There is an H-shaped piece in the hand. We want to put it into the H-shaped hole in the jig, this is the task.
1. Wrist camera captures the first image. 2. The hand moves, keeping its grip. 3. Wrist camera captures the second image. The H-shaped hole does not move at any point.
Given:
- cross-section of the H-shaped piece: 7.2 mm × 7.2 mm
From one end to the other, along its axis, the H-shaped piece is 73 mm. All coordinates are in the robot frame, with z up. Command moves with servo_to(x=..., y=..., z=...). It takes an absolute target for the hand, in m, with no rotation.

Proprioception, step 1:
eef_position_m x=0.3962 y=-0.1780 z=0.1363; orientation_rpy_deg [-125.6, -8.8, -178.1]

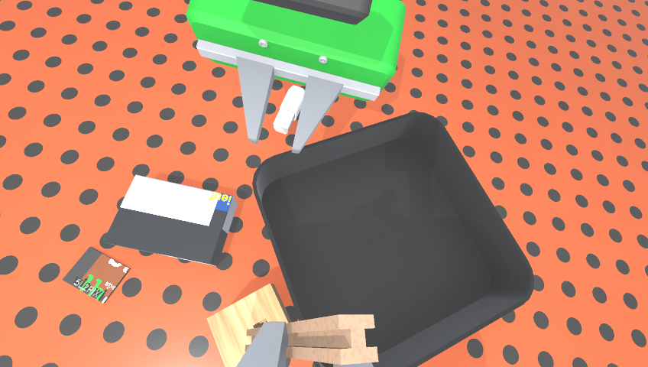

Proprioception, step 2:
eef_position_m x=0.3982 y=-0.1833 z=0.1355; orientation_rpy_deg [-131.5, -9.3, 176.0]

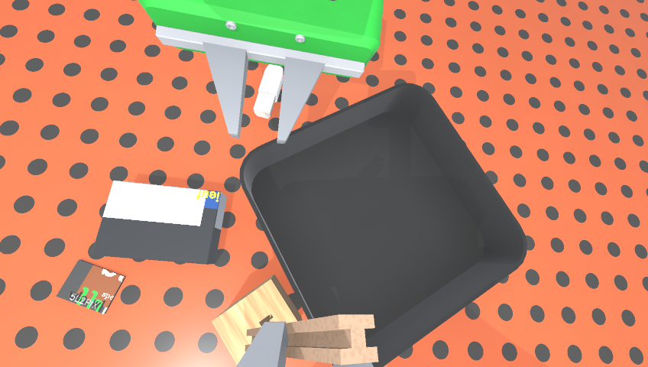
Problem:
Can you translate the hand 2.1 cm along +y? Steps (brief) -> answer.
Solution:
Now at x=0.3982 y=-0.1833 z=0.1355
Move by x=0.0000 y=0.0210 z=0.0000
x: 0.3982 + 0.0000 = 0.3982
y: -0.1833 + 0.0210 = -0.1623
z: 0.1355 + 0.0000 = 0.1355
Final answer: servo_to(x=0.3982, y=-0.1623, z=0.1355)
